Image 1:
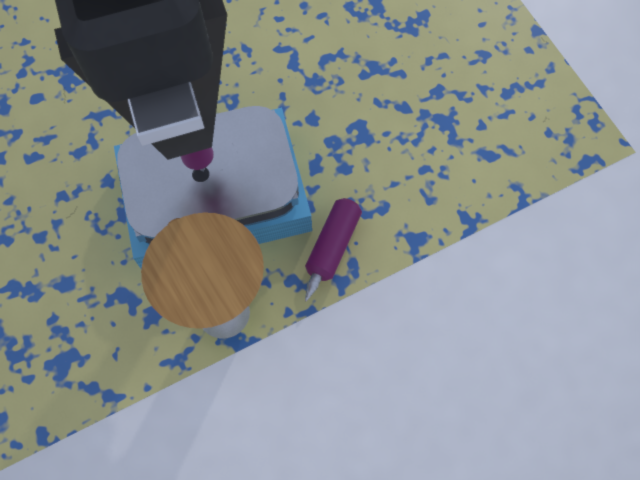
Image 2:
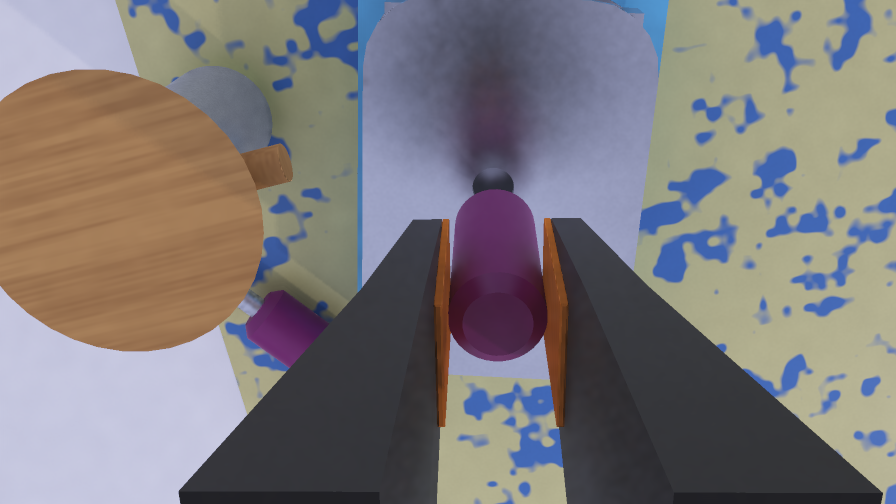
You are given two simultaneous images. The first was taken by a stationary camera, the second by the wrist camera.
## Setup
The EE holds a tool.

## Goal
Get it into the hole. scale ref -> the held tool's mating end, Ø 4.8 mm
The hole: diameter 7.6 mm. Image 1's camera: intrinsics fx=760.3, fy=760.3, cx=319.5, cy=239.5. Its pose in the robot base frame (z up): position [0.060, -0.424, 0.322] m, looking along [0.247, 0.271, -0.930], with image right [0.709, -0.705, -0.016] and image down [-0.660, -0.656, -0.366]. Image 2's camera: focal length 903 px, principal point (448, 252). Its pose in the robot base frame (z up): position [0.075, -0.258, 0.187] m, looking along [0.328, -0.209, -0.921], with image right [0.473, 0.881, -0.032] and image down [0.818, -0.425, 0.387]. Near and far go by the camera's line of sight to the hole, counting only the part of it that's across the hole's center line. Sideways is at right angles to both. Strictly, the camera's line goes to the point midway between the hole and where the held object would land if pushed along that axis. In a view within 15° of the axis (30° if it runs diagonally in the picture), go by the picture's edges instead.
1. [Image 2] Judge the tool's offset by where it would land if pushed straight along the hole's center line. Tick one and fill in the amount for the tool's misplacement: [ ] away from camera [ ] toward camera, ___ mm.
Away from camera, 1.4 mm
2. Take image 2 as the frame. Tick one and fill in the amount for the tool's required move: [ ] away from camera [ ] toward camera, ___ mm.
Toward camera, 1.4 mm
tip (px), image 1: (203, 171)
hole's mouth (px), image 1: (200, 174)
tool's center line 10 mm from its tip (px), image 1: (199, 160)
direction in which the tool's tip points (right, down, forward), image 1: [0.01, 0.36, 0.93]
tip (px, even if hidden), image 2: (493, 198)
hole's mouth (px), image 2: (493, 187)
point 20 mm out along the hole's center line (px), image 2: (495, 227)
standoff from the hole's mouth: 1.9 mm
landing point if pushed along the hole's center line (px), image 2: (493, 194)
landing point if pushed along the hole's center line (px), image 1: (203, 173)
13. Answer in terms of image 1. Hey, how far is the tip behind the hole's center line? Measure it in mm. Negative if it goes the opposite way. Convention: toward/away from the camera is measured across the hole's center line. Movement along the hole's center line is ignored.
0.0
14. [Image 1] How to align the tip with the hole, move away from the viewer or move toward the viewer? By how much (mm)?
0.0 mm
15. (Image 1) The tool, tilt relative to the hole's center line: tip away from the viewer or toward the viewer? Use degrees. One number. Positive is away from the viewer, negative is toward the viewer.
0
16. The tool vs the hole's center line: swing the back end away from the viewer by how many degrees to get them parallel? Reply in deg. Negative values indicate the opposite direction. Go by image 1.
0
